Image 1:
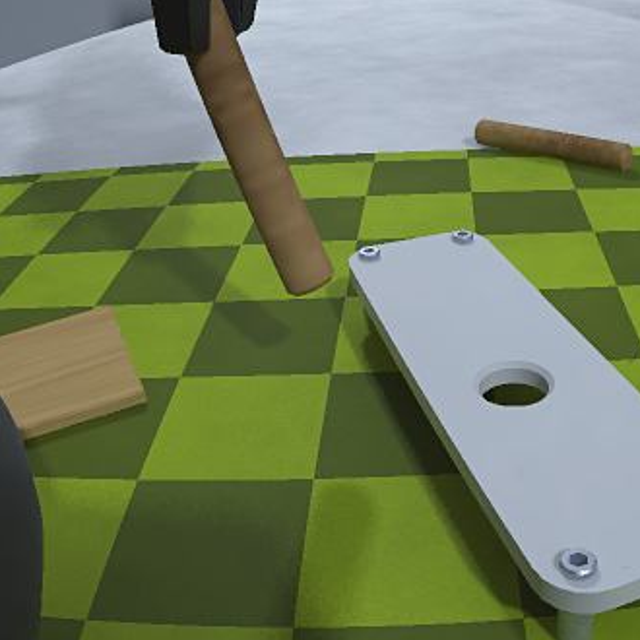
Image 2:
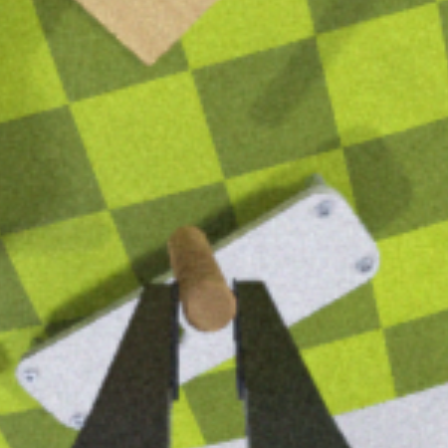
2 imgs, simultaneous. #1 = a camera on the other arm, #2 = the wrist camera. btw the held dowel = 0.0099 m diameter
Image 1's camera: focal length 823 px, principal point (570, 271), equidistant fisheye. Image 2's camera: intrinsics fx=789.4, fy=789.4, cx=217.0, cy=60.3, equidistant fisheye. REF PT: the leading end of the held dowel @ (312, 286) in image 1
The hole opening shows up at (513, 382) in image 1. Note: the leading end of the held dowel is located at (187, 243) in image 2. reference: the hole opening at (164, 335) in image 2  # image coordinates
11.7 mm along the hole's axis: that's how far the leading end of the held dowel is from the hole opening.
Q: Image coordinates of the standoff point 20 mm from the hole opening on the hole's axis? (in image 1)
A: (513, 282)
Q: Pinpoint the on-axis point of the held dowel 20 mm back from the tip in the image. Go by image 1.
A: (269, 189)
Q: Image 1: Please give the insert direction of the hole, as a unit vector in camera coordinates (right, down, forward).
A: [-0.03, 0.89, 0.45]
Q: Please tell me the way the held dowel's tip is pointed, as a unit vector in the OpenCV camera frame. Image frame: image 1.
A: [0.33, 0.89, 0.33]
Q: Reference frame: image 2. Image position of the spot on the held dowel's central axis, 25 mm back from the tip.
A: (194, 264)
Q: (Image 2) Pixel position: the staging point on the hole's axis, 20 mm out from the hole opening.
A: (164, 380)
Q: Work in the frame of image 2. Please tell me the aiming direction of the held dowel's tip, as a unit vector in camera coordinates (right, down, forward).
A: [-0.10, 0.04, 0.99]
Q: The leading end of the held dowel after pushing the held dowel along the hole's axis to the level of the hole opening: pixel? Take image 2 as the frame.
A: (186, 220)
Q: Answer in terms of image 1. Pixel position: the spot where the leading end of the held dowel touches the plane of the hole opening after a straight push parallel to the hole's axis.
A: (319, 339)
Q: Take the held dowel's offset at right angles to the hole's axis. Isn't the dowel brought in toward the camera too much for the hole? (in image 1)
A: No
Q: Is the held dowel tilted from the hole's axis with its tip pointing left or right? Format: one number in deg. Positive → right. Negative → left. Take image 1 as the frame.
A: 19
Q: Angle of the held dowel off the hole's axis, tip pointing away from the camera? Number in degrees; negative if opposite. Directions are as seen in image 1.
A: -10
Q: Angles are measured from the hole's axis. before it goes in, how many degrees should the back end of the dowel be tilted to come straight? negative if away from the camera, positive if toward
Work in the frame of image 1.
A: +10°
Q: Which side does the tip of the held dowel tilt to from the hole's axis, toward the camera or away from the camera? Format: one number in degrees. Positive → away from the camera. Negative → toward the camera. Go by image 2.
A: 22
